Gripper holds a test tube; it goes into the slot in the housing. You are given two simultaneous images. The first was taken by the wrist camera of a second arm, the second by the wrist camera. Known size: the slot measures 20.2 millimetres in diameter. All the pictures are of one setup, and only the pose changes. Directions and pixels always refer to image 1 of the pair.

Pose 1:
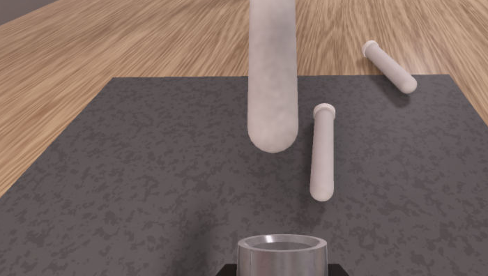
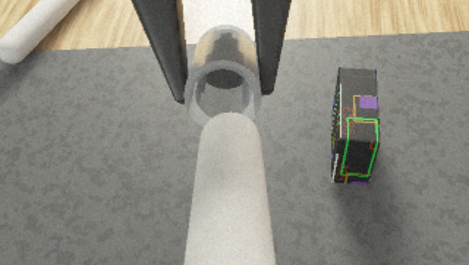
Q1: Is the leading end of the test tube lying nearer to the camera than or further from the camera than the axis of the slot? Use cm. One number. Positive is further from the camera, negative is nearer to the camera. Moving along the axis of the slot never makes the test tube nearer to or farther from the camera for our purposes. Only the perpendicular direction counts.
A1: -0.05
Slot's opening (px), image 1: (282, 241)
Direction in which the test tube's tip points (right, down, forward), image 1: [0.01, 0.98, -0.19]
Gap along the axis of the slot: 2.89 cm

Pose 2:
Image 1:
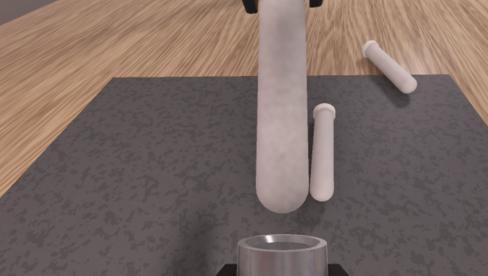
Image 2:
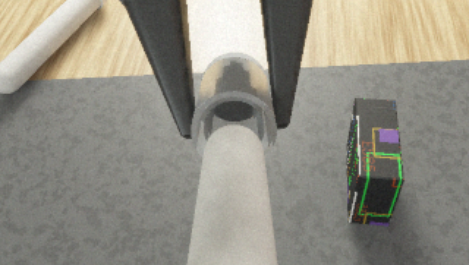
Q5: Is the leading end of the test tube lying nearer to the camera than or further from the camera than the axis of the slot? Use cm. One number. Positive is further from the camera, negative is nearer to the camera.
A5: 0.00
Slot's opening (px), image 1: (282, 241)
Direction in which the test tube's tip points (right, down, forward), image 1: [0.00, 0.98, -0.19]
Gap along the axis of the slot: 0.88 cm

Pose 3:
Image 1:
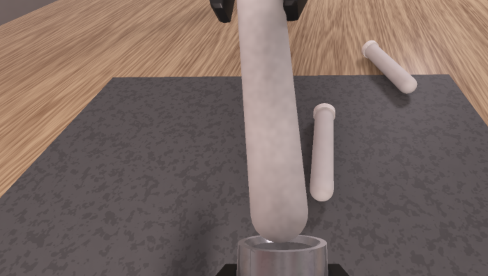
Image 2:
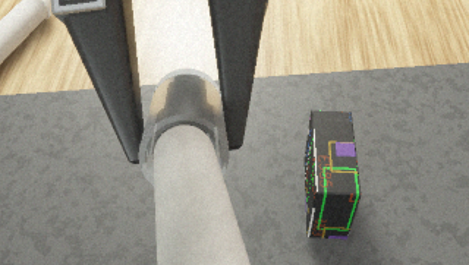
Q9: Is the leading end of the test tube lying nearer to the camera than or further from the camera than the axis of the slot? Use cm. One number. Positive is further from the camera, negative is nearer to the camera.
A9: -0.50
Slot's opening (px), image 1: (282, 241)
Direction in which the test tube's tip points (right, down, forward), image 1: [0.09, 0.97, -0.20]
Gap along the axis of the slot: 0.09 cm
